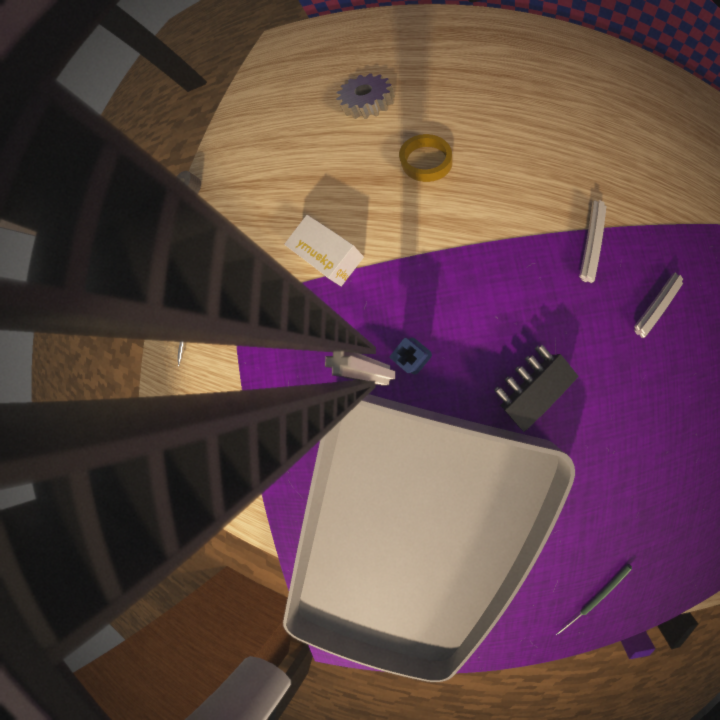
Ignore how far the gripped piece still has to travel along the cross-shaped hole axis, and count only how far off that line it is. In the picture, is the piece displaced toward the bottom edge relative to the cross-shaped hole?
Yes
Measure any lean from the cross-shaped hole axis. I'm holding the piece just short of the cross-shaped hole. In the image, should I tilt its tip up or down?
Up
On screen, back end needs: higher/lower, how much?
Lower, 7°
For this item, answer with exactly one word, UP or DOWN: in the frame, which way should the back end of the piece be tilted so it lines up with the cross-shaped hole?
DOWN
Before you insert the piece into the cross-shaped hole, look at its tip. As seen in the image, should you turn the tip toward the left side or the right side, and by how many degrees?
The left side, 5 degrees
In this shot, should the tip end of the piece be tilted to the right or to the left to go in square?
It should be tilted to the left.
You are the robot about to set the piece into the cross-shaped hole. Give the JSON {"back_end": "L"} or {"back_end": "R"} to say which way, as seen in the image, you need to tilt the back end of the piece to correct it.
{"back_end": "R"}
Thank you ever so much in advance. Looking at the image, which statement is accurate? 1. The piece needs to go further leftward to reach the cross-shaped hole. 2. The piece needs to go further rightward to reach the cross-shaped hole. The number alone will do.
2
